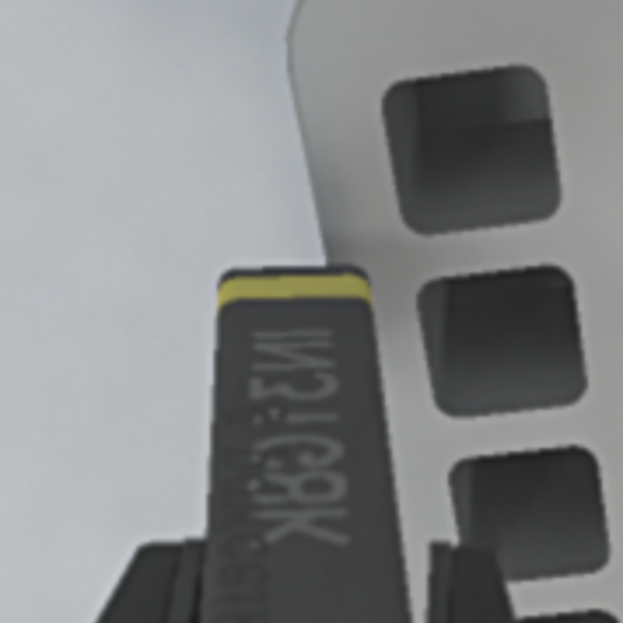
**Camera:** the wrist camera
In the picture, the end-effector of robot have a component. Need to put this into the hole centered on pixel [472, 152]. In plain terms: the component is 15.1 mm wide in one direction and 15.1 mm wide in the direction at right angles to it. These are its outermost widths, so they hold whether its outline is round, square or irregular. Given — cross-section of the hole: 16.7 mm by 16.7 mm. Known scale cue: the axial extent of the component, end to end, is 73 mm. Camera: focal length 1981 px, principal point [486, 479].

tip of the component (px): [295, 335]
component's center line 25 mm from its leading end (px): [300, 447]
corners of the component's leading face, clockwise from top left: [216, 267], [369, 263], [372, 400], [224, 405]
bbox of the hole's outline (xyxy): [376, 60, 565, 239]
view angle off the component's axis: 23.9 deg
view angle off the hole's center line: 20.3 deg
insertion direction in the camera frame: [0.03, -0.49, 0.87]
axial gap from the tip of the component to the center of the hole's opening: 8.8 mm
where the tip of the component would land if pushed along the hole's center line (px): [305, 299]

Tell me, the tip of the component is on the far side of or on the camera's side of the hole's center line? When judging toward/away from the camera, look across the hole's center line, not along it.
far side

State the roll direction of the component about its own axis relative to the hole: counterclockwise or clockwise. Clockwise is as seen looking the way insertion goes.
clockwise

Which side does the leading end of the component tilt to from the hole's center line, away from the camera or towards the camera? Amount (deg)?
2.9 deg away

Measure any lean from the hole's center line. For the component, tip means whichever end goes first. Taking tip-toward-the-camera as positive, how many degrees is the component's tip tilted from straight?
-2.9 degrees

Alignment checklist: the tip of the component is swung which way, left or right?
left

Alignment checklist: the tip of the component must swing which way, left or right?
right
